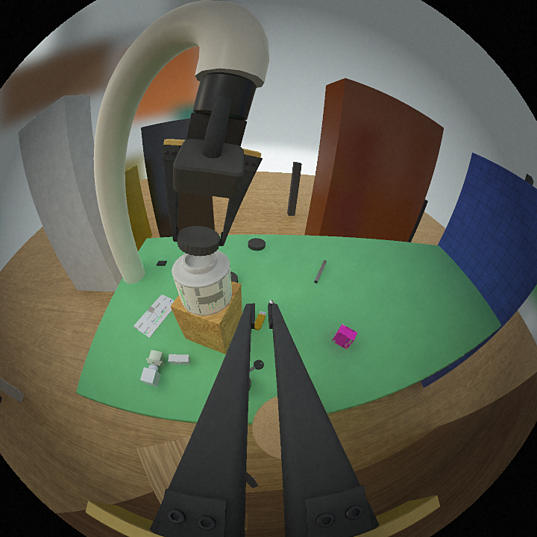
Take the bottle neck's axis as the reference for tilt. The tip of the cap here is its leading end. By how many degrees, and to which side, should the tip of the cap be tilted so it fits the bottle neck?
12° to the right

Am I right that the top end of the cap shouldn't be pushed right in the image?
Yes
